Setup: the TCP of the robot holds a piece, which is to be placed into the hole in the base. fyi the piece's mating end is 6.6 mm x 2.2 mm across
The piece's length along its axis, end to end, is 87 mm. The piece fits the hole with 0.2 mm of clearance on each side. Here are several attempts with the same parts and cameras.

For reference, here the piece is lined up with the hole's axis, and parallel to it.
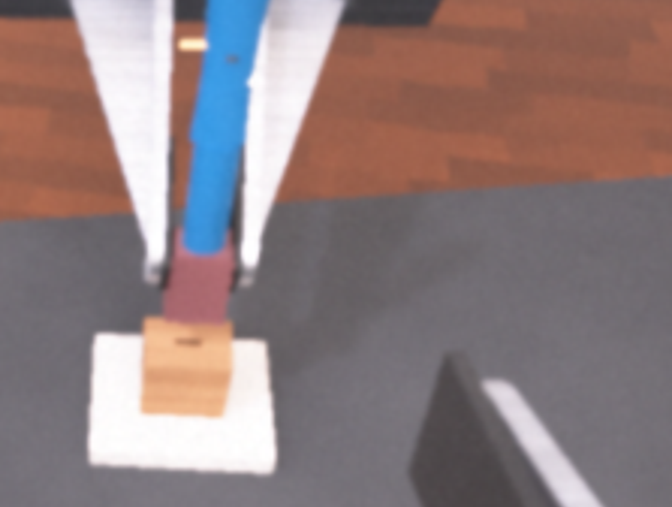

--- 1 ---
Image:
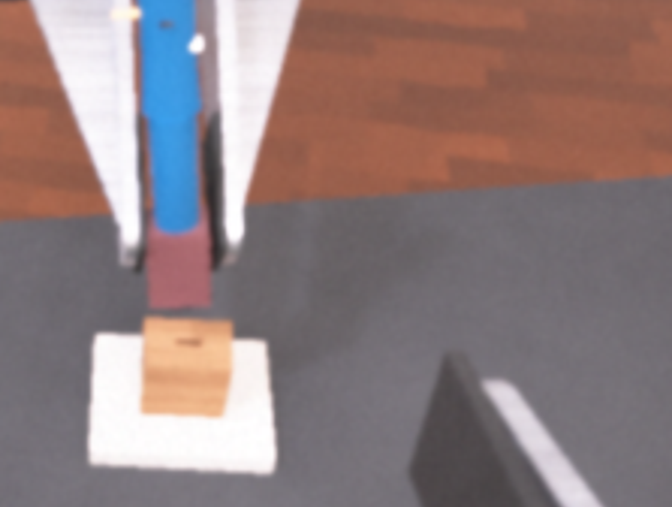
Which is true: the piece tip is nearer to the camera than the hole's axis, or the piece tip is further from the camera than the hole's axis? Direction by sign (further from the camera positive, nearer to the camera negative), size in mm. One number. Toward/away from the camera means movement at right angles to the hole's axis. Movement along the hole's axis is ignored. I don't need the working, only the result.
-3.4
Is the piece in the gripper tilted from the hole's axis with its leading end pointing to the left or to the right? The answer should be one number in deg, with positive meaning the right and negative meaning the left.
7
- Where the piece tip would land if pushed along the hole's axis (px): [175, 350]
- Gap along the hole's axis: 15.3 mm

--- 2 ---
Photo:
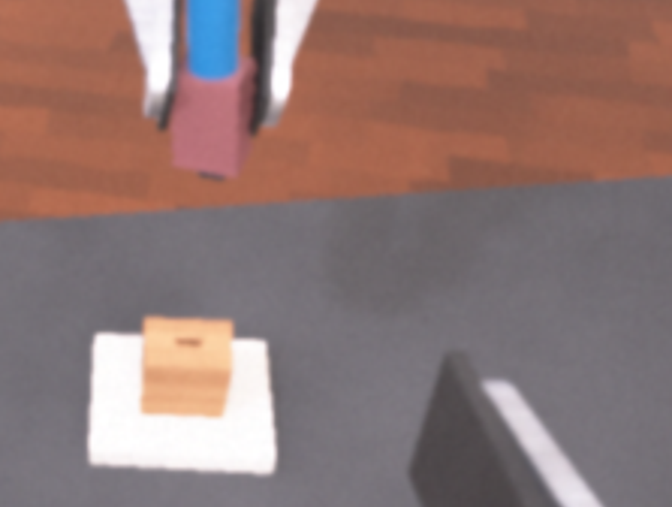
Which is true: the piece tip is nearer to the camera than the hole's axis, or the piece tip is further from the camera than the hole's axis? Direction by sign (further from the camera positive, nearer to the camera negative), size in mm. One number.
1.3
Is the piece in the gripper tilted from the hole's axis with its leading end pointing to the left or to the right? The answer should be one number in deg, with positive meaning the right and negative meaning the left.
6
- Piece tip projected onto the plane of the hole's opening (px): [188, 337]
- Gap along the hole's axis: 49.8 mm

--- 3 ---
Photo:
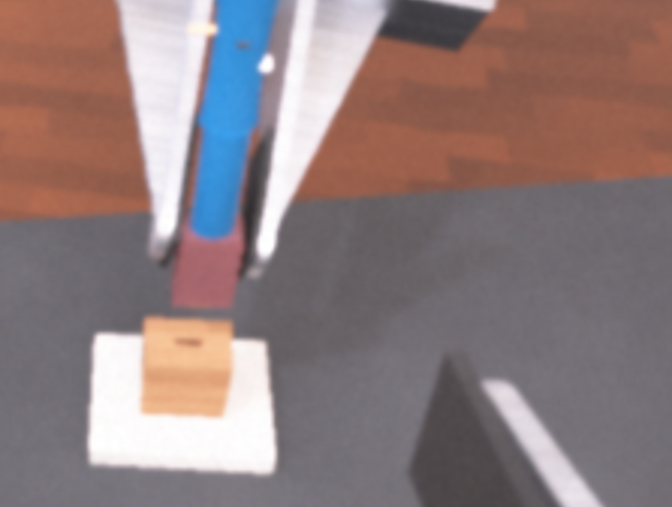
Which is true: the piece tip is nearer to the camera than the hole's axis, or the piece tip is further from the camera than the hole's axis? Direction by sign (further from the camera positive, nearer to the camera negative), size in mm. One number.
1.9
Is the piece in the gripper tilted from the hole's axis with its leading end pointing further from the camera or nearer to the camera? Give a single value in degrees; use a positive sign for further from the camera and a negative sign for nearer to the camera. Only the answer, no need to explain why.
3
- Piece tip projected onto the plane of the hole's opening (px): [194, 336]
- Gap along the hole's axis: 11.4 mm

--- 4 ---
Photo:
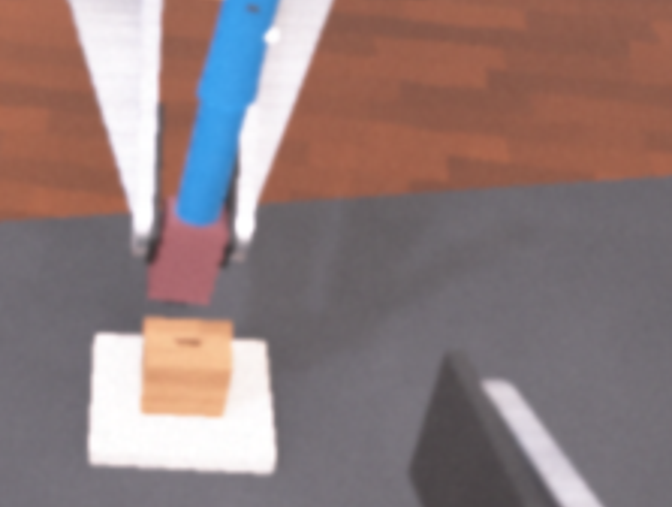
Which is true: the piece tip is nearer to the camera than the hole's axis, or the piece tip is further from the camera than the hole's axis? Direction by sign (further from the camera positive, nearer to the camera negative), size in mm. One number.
-4.3
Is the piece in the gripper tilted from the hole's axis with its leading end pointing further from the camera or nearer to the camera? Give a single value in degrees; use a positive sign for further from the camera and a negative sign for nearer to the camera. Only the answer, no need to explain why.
-3
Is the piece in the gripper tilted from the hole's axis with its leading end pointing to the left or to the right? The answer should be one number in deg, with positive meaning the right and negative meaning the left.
-5
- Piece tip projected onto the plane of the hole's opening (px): [168, 352]
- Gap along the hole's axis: 17.5 mm
